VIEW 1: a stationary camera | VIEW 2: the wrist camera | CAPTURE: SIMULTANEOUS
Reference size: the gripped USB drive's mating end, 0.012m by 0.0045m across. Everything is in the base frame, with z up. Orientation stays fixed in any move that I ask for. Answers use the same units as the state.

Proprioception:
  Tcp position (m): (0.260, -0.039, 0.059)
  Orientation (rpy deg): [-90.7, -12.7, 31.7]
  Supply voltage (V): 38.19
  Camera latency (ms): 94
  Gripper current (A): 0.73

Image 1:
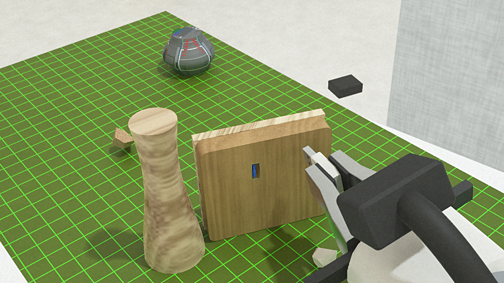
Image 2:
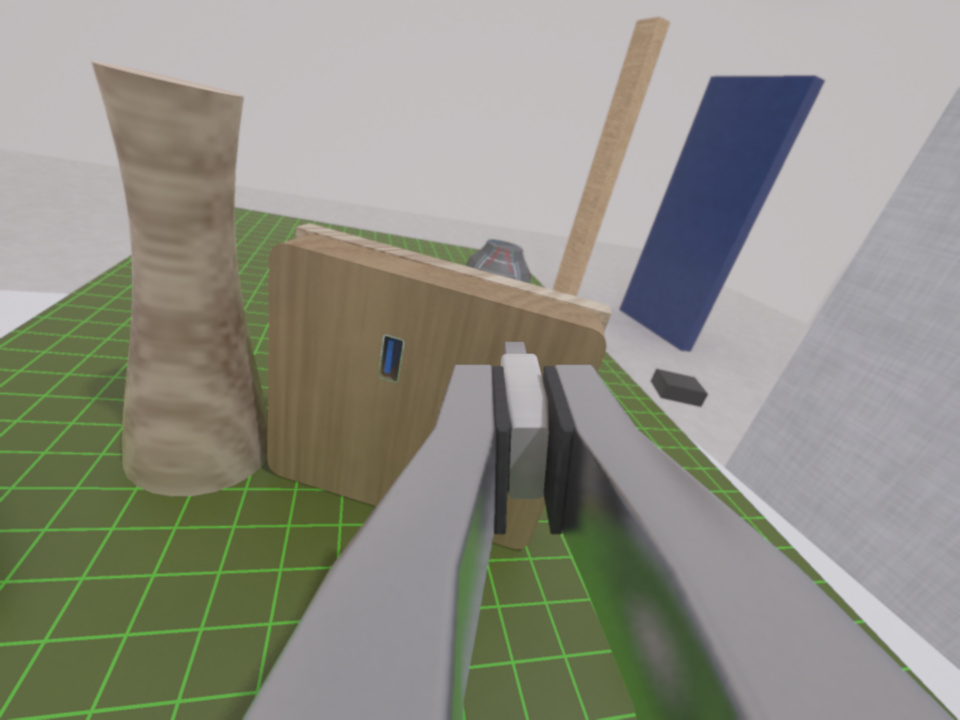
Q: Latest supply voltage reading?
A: 38.19 V
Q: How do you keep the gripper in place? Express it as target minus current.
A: (0.000, 0.000, 0.000)
